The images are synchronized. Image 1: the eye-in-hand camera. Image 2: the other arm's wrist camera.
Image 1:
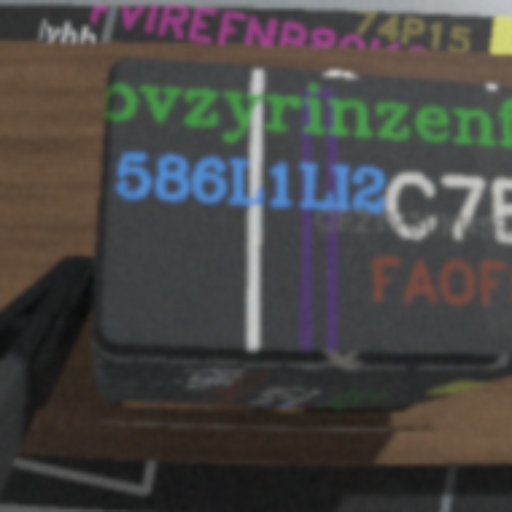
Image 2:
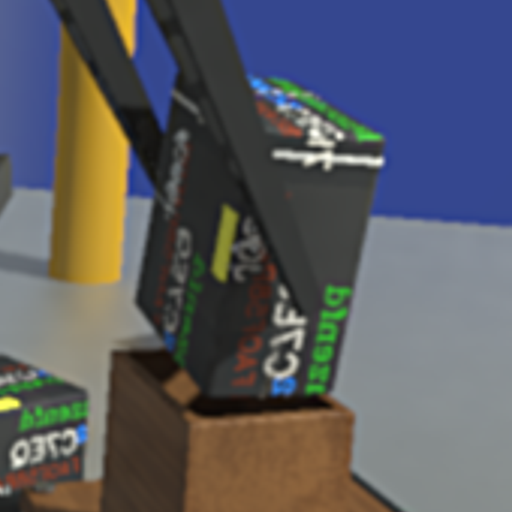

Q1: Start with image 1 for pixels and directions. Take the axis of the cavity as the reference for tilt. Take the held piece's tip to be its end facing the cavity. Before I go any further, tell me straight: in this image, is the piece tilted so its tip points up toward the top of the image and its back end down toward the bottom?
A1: No
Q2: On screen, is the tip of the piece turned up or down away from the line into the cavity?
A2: down
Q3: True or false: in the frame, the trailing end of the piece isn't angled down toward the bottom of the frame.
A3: True
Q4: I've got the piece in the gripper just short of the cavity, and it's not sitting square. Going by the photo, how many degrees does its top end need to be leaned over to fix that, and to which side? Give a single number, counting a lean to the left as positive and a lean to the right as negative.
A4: 9°
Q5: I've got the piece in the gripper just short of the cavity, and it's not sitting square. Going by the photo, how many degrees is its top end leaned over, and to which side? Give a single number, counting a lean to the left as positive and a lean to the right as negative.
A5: -9°
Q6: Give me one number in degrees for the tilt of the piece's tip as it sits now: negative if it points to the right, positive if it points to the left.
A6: +9°
